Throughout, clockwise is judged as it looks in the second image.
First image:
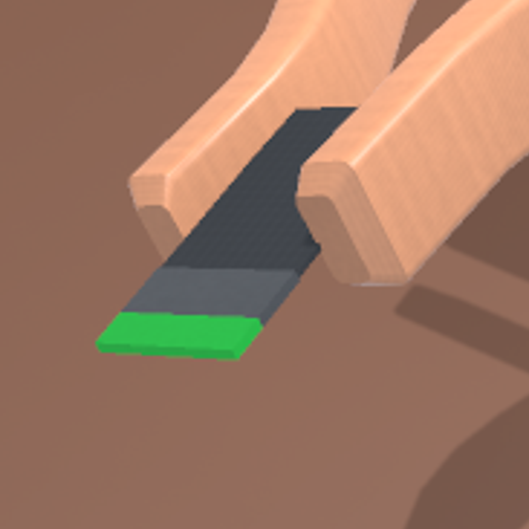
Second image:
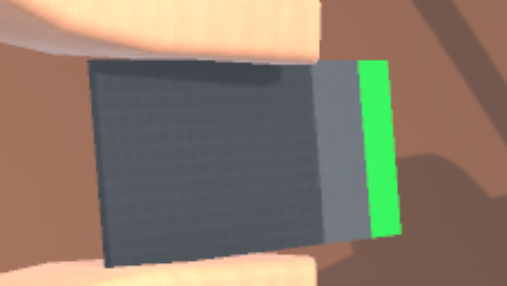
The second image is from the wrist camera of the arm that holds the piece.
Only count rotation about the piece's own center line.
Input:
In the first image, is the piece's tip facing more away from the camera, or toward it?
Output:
toward
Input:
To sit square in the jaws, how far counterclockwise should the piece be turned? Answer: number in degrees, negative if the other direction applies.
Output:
-5
